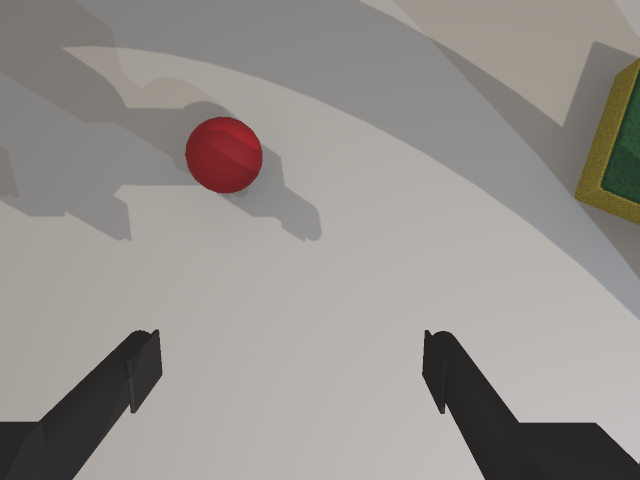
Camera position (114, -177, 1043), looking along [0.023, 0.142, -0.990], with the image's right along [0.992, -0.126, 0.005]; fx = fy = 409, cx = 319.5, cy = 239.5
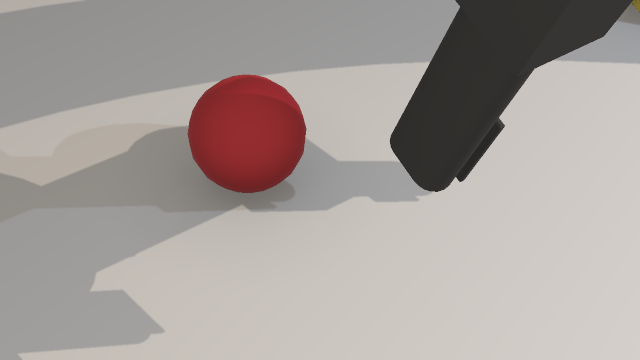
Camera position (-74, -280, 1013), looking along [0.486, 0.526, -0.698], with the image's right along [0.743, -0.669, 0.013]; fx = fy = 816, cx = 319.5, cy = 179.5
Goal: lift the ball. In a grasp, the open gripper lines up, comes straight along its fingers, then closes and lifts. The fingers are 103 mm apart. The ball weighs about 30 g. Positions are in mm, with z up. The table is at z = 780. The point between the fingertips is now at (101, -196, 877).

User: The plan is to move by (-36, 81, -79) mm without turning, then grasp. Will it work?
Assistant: No.
